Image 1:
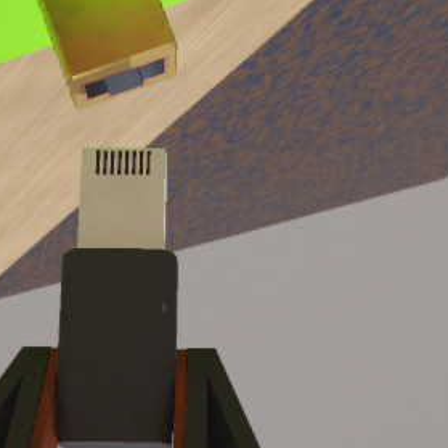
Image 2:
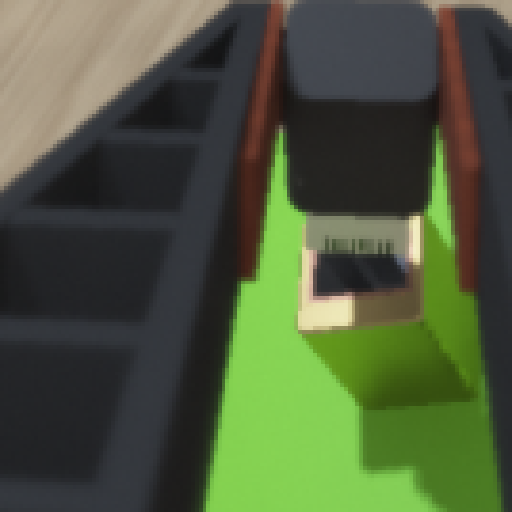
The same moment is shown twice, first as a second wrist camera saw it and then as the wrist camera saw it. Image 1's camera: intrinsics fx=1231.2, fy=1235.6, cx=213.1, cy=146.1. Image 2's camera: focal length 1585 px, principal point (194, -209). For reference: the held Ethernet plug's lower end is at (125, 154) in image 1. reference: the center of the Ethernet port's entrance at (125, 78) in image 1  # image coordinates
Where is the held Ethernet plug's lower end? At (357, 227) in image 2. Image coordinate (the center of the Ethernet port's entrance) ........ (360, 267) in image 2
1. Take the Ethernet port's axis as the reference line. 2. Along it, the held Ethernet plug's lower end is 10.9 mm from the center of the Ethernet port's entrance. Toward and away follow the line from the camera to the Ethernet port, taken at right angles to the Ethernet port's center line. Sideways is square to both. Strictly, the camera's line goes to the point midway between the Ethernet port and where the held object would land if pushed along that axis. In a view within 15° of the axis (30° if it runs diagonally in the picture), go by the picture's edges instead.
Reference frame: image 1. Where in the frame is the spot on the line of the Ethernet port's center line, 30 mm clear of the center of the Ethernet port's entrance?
(197, 273)

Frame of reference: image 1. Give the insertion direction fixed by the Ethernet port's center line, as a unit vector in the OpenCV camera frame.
[-0.35, -0.91, 0.22]

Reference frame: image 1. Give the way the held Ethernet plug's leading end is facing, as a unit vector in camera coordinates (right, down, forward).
[0.01, -0.94, 0.33]

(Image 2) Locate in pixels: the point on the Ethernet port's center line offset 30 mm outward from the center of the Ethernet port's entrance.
(263, 134)

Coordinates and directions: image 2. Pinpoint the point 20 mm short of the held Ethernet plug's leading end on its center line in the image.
(359, 145)

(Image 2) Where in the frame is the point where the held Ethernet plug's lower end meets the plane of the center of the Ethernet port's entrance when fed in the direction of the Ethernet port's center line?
(390, 272)

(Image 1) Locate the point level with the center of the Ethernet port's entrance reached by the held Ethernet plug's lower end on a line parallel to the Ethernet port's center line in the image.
(99, 85)

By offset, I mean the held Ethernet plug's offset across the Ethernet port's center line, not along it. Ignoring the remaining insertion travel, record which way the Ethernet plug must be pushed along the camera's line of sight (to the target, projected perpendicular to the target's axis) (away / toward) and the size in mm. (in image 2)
Away, 3 mm

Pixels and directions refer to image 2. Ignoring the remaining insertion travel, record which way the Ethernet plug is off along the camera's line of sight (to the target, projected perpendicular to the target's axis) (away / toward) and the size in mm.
Toward, 3 mm

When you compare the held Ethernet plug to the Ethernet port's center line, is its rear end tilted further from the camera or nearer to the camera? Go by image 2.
Nearer

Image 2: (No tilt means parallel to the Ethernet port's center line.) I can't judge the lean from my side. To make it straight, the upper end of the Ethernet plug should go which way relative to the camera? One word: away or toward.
away

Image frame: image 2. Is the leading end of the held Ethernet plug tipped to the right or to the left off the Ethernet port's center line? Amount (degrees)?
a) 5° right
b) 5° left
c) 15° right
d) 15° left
d

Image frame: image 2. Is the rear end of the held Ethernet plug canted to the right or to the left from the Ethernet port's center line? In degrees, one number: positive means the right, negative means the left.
15
